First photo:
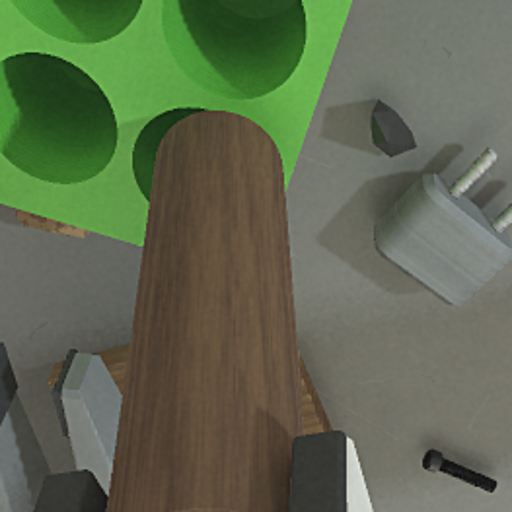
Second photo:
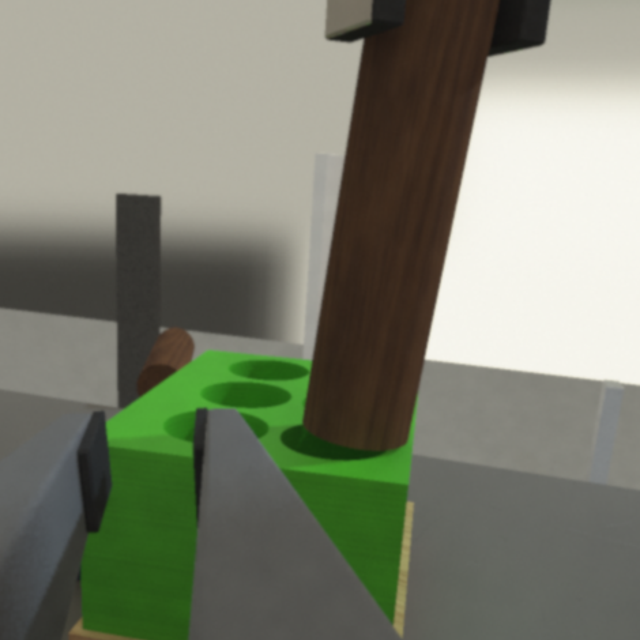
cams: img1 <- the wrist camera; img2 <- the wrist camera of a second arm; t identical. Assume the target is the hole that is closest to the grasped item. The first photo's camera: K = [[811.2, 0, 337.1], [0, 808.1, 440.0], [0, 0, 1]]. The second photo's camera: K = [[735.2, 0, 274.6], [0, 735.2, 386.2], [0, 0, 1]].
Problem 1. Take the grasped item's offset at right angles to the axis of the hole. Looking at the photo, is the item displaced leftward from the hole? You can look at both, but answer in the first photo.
No
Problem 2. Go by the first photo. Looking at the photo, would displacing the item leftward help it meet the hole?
Yes
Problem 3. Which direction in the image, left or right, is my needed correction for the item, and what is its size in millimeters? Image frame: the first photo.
Left, 4.9 mm
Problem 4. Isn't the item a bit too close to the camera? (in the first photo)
Yes
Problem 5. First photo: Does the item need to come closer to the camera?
No.
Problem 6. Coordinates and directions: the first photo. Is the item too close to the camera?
Yes.
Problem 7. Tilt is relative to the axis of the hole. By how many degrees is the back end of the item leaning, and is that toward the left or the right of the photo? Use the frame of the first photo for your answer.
5°, toward the right.
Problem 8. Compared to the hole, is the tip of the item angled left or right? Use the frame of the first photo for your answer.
Left.
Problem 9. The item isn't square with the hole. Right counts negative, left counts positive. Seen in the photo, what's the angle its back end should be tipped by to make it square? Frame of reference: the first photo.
5°
